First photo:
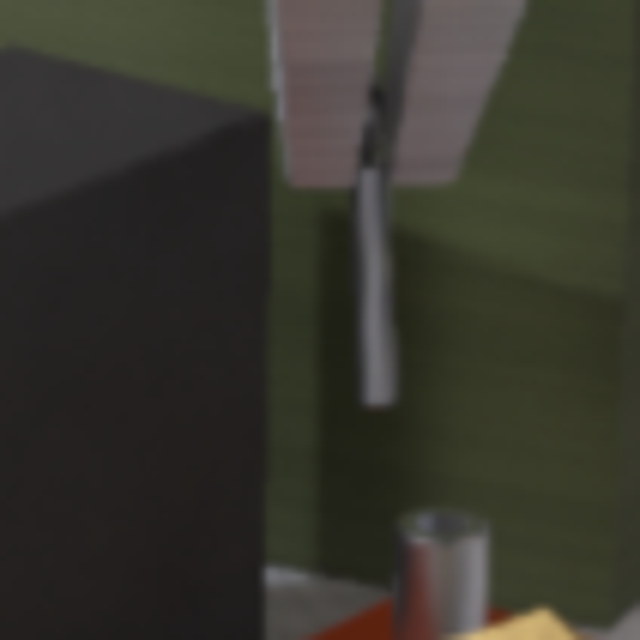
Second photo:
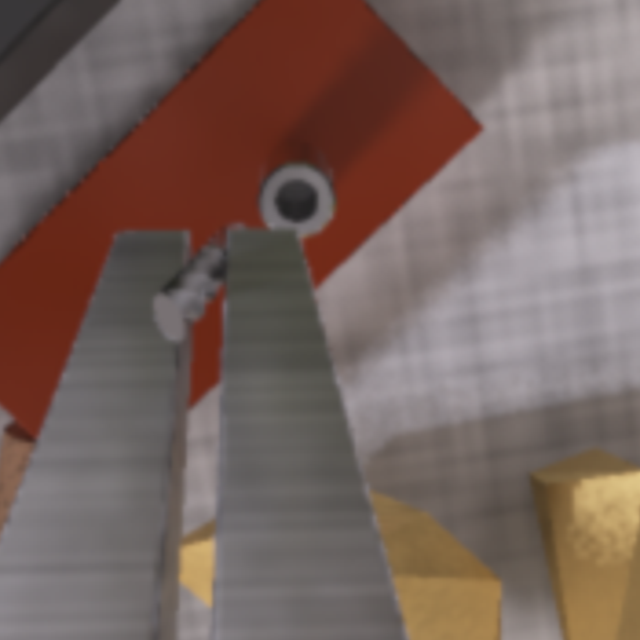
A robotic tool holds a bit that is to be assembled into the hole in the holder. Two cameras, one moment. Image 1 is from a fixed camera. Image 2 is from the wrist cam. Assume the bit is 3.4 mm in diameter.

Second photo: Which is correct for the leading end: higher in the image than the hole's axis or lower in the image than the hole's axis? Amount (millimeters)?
2 mm lower

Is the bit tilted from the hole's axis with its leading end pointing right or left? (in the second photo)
right

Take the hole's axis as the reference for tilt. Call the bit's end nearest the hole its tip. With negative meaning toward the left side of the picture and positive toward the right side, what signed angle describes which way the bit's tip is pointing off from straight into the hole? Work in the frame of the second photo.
+3°

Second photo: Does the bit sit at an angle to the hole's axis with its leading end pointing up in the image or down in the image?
down
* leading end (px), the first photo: [378, 403]
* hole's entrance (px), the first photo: [441, 523]
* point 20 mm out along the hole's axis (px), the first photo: [447, 317]
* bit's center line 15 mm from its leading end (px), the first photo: [371, 241]
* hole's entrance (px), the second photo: [297, 201]
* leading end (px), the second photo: [234, 239]
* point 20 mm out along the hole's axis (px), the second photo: [298, 238]
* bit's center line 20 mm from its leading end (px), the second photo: [215, 262]
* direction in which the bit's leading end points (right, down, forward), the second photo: [0.01, -0.15, 0.99]
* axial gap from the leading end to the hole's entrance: 13 mm
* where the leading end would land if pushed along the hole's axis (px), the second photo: [238, 215]
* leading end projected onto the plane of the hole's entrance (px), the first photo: [375, 532]

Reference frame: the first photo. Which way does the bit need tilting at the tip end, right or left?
Left

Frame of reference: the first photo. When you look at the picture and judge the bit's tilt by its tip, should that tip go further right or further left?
The tip should go further left.
